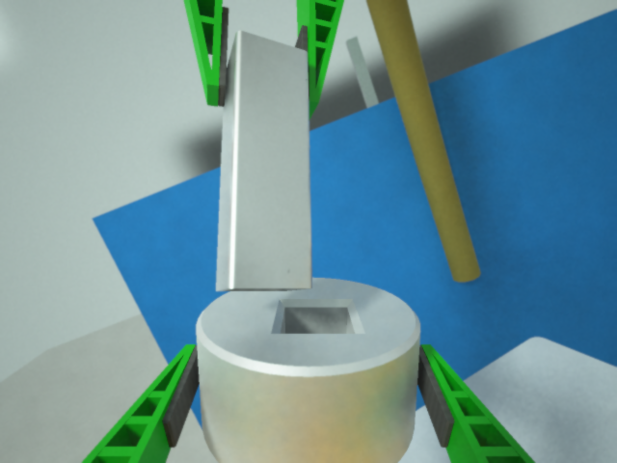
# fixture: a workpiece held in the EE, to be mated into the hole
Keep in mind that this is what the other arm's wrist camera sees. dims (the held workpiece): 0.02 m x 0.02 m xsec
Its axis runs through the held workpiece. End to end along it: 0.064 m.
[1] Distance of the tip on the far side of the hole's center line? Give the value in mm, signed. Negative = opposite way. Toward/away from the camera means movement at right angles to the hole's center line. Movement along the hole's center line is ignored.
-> -11.6
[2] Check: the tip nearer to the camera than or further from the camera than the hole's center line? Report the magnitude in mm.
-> Nearer, 11.6 mm
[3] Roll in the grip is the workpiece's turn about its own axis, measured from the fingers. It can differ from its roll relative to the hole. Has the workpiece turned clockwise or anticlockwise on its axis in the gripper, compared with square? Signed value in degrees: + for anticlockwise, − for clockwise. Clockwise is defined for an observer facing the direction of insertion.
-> +7
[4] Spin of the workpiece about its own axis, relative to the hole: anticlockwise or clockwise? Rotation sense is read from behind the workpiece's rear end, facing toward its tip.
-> Anticlockwise
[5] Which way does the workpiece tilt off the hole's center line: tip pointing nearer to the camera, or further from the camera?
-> Nearer
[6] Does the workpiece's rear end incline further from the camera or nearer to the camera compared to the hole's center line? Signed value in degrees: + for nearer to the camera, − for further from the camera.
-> -21
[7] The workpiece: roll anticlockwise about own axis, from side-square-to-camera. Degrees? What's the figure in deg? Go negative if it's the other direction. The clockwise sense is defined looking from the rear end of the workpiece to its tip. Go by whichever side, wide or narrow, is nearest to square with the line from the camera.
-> +15
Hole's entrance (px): (316, 314)
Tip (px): (261, 289)
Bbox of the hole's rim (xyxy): [279, 301, 356, 330]
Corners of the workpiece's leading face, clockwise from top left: (215, 291), (228, 288), (314, 288), (285, 291)
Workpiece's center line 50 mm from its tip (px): (263, 110)
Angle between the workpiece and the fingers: 0°
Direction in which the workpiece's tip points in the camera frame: [0.02, 0.98, -0.21]
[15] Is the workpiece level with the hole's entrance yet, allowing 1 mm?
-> No
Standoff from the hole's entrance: 11.9 mm
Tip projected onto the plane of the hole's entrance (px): (262, 334)
